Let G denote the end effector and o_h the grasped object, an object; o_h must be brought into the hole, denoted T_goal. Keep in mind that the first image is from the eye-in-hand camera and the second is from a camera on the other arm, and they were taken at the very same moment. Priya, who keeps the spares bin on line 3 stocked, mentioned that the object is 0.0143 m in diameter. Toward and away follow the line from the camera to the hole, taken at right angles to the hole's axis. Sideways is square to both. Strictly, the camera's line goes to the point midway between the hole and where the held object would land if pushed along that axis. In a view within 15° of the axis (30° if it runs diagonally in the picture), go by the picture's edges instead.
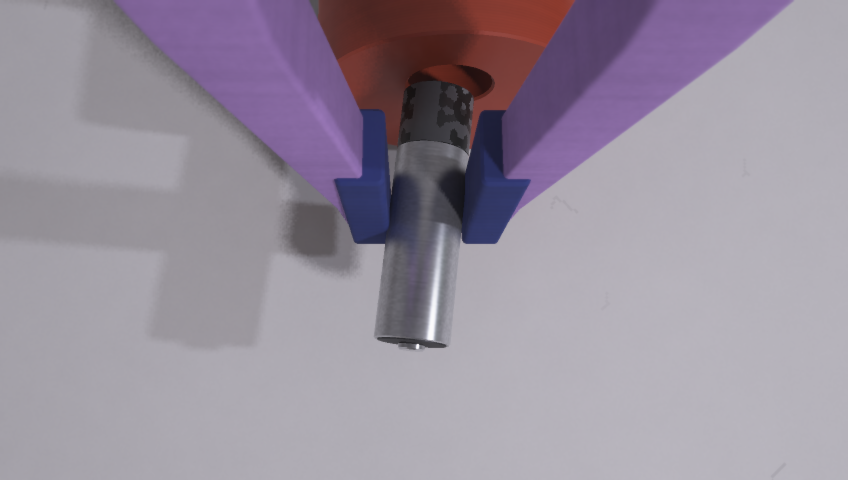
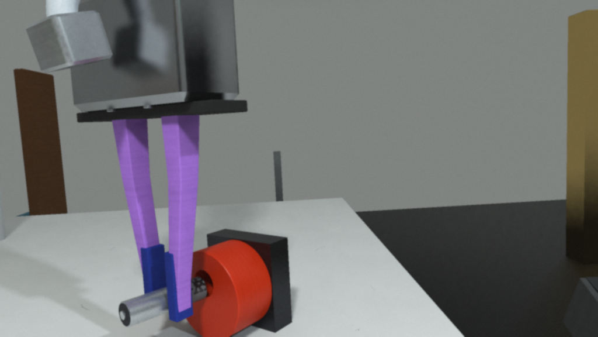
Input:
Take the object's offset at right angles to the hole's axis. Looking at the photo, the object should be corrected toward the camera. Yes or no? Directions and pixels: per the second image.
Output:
Yes
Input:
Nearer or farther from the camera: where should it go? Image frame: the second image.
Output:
nearer
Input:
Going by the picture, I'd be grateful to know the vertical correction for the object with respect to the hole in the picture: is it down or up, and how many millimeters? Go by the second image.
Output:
Up, 2 mm
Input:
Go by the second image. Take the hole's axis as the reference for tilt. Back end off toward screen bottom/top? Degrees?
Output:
Toward screen top, 3°
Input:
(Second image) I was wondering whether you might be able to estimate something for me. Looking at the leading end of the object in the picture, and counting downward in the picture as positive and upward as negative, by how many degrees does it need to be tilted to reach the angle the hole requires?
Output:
-3°
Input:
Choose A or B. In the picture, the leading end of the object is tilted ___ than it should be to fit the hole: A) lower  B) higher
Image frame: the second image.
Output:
A
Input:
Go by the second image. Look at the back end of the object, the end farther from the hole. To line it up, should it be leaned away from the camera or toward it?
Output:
Toward it
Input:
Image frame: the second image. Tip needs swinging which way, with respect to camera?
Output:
Away from the camera.
